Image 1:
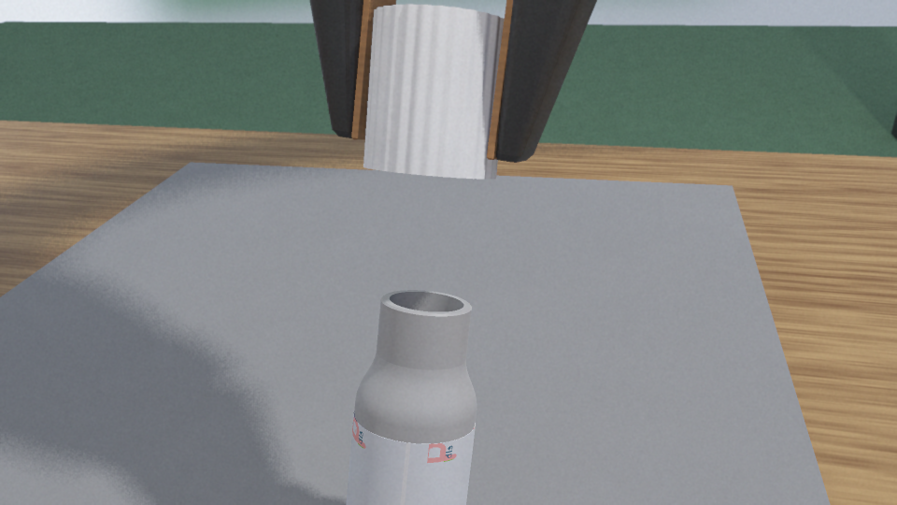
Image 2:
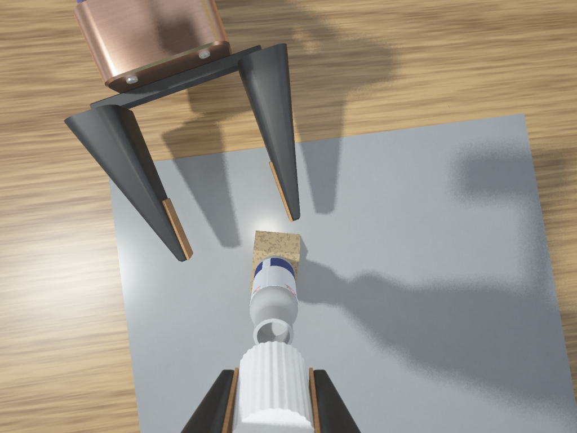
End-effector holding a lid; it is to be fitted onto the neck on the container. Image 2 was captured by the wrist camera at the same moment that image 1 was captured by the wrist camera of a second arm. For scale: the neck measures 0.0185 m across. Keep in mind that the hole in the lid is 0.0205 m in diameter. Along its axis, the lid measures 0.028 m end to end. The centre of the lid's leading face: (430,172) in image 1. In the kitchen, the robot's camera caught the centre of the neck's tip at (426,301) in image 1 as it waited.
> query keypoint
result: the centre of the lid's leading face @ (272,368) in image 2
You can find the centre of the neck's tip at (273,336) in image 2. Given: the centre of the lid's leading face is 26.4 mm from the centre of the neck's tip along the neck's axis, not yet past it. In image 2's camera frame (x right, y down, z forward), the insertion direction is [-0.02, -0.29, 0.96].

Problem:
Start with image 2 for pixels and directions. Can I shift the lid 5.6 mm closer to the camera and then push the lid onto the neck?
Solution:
Not yet. That move goes the wrong way. Move the lid 5.6 mm farther from the camera. Then push it straight on.
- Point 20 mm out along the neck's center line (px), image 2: (272,368)
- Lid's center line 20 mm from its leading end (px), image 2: (273,416)
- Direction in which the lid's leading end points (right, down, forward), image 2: [-0.05, -0.31, 0.95]
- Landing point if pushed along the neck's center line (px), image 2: (273,326)
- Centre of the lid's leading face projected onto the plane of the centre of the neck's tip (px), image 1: (416,307)
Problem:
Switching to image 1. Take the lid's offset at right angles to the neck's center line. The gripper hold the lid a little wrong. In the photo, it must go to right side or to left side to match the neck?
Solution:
Right side
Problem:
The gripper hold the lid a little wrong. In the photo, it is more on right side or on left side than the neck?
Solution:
Left side
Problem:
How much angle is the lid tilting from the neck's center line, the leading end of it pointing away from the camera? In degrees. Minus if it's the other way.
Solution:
-2.0
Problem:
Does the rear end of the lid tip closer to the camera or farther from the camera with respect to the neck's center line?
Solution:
Farther
